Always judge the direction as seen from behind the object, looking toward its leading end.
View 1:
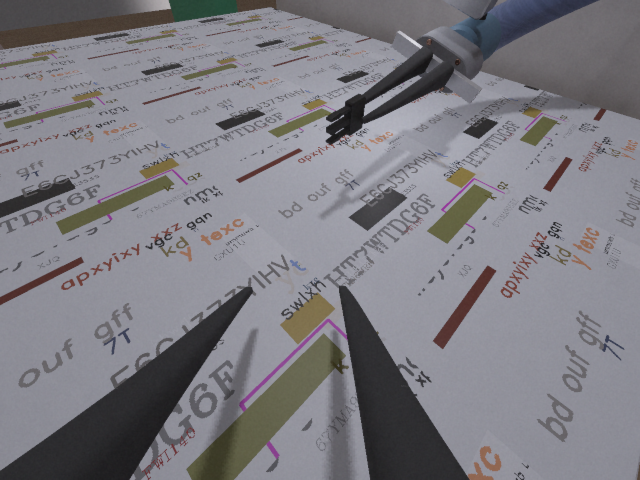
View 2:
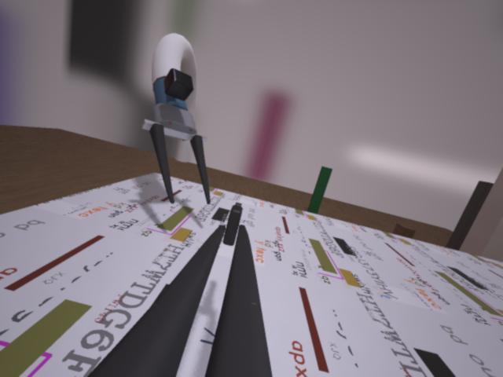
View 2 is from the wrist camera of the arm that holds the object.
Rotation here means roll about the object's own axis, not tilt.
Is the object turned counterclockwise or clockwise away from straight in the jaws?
Clockwise
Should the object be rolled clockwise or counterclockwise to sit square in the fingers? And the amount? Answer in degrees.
15.1° counterclockwise
